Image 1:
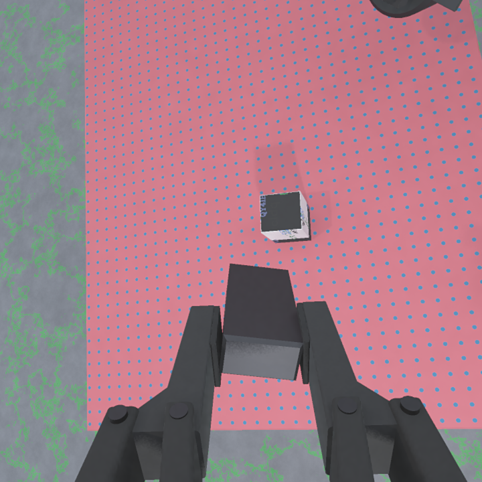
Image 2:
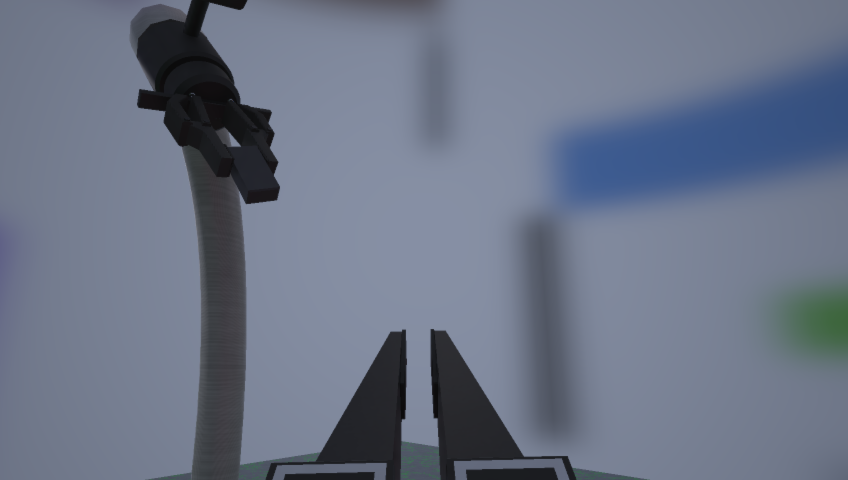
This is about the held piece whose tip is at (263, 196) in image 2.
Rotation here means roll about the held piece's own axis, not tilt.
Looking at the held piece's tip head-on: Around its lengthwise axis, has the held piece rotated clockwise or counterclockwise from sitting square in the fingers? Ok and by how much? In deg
Counterclockwise, 10 degrees
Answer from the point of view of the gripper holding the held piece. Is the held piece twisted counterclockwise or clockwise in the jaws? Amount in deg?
Clockwise, 10 degrees
